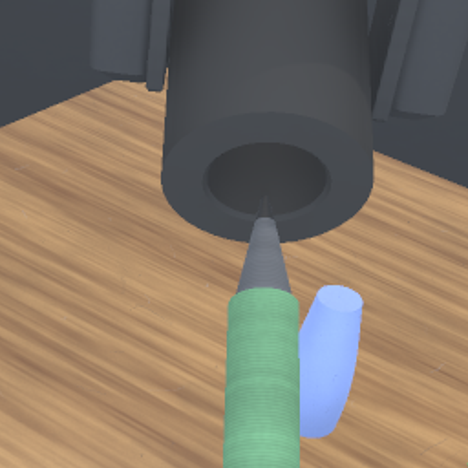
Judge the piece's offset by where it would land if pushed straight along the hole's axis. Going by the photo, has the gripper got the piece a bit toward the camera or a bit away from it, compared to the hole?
A bit away from the camera, 2.0 mm.
